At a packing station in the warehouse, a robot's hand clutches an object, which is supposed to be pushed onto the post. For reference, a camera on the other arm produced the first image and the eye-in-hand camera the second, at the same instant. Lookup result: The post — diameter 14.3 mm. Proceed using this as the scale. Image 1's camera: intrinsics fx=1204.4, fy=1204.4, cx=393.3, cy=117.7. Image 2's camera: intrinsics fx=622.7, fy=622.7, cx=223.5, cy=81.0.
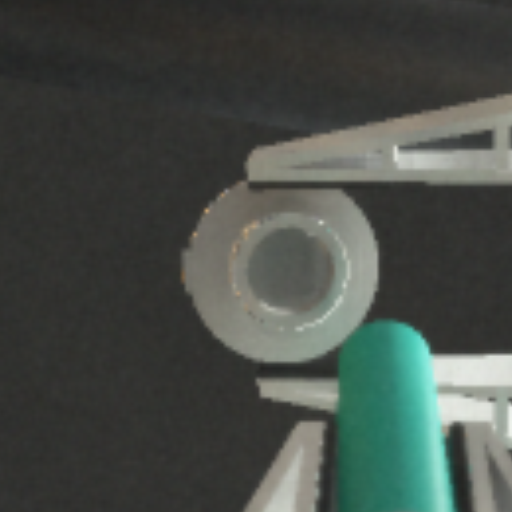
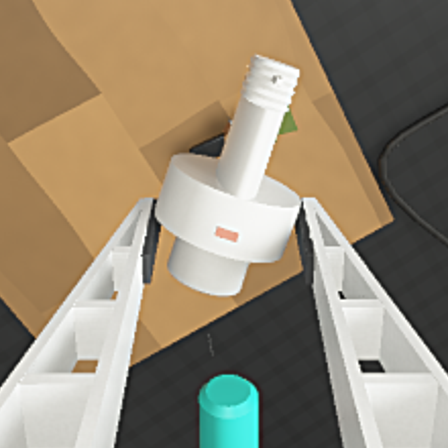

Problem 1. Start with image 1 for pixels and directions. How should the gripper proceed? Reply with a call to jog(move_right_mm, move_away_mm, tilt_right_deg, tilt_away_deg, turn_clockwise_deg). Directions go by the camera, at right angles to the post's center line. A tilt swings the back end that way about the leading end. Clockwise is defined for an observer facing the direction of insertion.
jog(15.4, 5.5, 7, -19, 0)
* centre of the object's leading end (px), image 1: (290, 271)
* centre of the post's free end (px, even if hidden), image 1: (384, 358)
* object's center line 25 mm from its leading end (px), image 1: (279, 263)
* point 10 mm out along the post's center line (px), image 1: (382, 330)
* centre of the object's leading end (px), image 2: (203, 276)
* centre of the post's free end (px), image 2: (228, 390)
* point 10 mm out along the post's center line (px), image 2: (228, 354)
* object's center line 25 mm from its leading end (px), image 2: (234, 185)
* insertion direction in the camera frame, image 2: [0.01, 0.97, 0.24]
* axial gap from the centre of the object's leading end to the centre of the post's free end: 21.5 mm
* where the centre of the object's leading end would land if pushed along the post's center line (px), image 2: (204, 349)
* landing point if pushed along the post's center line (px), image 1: (284, 324)
